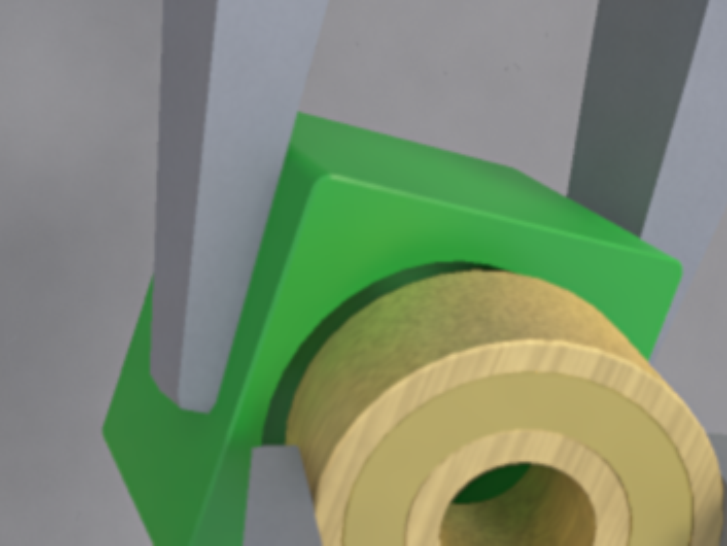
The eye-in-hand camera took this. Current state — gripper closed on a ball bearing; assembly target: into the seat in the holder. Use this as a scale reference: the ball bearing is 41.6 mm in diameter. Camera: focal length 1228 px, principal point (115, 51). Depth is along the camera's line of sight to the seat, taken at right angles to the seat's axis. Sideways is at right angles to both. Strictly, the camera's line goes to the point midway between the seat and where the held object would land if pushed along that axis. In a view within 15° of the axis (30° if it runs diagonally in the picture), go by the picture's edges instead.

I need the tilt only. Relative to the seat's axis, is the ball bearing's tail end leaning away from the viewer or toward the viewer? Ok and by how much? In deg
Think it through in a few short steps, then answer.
Leading end at (468, 442)
10 mm back along its center line: (496, 494)
If it were straight, that would be at (518, 492)
The difference has a component of 11.7 px toward the viewer
At about 7.45 px/mm, that's 11.7 / 7.45 = 1.6 mm
Its tail end leans asin(1.6 / 10) = 9° that way, so its leading end points away from the viewer
Final answer: toward, 9°
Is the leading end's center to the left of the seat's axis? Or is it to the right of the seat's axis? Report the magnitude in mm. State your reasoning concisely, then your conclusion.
Leading end at (468, 442), seat at (428, 428)
Gap along the axis ≈ 5.6 mm
Pushed straight in, it lands at (444, 417)
Its miss has a component of 18.8 px to the right
Scale that way ≈ 8.54 px/mm
Offset = 18.8 / 8.54 = 2.2 mm
Final answer: right, 2.2 mm
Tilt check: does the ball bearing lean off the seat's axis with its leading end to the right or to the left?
right
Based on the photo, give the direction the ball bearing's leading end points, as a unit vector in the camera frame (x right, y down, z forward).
[-0.01, -0.23, 0.97]
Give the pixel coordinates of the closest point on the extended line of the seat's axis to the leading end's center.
(452, 453)
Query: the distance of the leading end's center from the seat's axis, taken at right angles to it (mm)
2.3 mm
